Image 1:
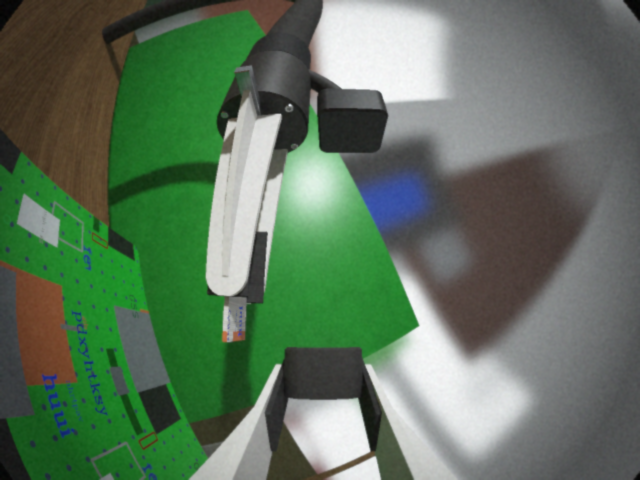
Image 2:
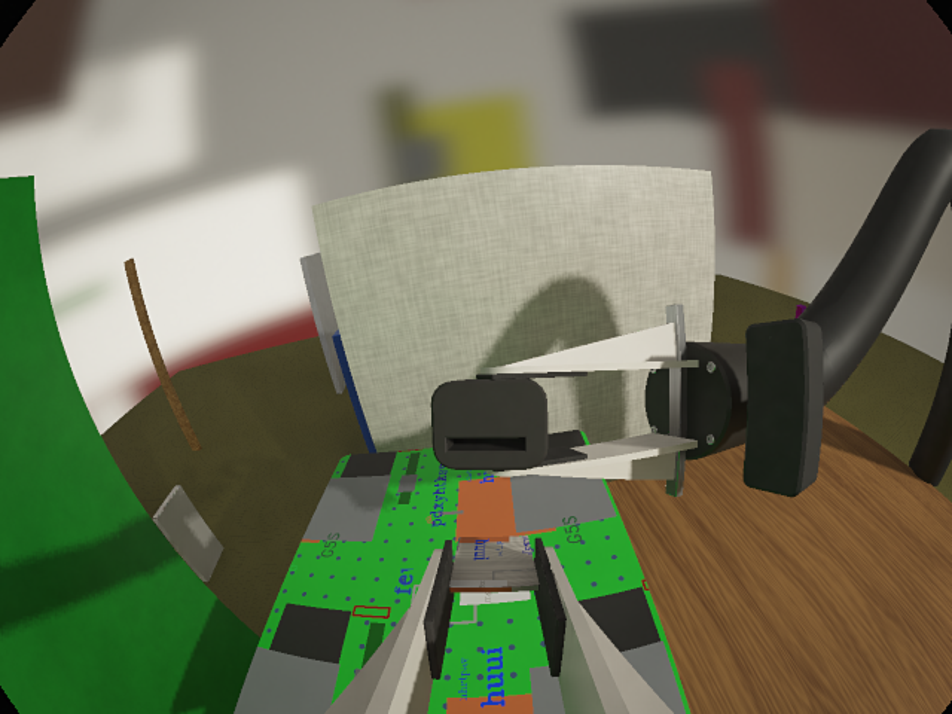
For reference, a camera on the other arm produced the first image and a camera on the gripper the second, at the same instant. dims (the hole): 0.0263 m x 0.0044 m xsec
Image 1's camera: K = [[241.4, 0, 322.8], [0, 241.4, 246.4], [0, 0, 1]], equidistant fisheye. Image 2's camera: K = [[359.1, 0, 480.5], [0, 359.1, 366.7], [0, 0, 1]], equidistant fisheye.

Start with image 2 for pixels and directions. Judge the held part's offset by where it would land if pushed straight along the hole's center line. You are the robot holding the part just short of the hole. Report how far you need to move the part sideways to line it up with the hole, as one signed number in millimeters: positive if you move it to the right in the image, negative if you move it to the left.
-12.0 mm
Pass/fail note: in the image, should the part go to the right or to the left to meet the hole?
To the left
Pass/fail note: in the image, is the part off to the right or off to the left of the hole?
Off to the right
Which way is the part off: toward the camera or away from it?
Away from the camera, 32.0 mm.
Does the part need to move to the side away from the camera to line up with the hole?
No
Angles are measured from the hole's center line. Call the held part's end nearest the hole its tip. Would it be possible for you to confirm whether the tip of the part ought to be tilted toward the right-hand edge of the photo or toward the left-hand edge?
It ought to be tilted toward the right-hand edge.
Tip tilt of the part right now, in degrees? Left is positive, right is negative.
+5°
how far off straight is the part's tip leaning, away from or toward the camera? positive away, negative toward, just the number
+2°
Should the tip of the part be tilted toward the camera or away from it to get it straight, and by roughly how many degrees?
Toward the camera, 2°
